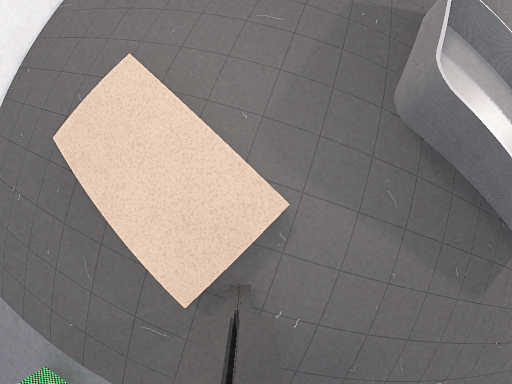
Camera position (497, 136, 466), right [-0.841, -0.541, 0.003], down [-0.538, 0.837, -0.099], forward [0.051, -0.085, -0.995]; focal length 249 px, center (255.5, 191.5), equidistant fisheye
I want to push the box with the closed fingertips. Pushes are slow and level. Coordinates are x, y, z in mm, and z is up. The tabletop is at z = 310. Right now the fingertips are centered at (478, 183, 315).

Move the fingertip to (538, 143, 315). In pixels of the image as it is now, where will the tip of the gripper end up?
(194, 188)

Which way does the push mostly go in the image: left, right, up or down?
up

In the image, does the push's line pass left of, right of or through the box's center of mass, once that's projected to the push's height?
Right of it

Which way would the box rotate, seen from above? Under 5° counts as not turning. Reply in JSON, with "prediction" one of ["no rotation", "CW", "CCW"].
{"prediction": "CCW"}
